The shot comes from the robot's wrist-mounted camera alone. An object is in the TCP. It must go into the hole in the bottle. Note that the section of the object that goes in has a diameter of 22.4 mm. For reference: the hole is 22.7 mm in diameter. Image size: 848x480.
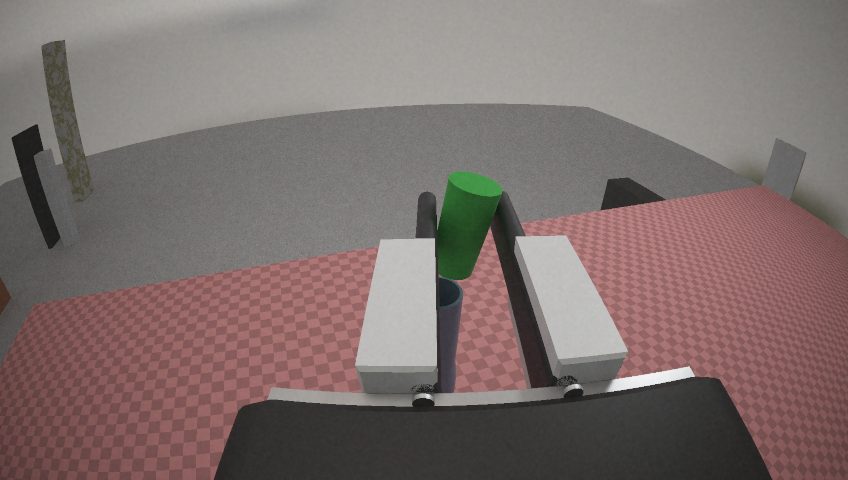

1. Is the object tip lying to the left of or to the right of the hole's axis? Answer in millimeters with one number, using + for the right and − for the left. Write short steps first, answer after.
Lower end at [451, 266], hole at [436, 291]
Gap along the axis ≈ 11.6 mm
Pushed straight in, it lands at [450, 285]
Its miss has a component of 12.9 px to the right
Scale that way ≈ 2.02 px/mm
Offset = 12.9 / 2.02 = 6.4 mm
=> +6.4
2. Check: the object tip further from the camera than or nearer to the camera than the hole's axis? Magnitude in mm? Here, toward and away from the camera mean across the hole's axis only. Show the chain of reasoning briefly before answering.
Lower end at [451, 266], hole at [436, 291]
Gap along the axis ≈ 11.6 mm
Pushed straight in, it lands at [450, 285]
Its miss has a component of 6.8 px further from the camera
Scale that way ≈ 1.25 px/mm
Offset = 6.8 / 1.25 = 5.4 mm
=> Further, 5.4 mm
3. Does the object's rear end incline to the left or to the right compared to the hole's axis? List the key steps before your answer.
Lower end at [451, 266]
30 mm back along its center line: [467, 212]
If it were straight, that would be at [456, 211]
The difference has a component of 11.4 px to the right
At about 2.26 px/mm, that's 11.4 / 2.26 = 5.0 mm
Its rear end leans asin(5.0 / 30) = 10° that way, so its lower end points to the left
=> Right
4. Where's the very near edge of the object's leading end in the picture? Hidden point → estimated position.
[451, 279]
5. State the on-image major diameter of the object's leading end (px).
42 px
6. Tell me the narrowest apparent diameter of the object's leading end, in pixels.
24 px
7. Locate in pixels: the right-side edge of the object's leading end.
[472, 270]
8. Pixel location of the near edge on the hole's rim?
[435, 306]
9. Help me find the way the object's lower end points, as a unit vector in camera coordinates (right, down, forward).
[-0.20, 0.83, 0.53]
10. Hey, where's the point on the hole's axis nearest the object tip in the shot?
[437, 272]
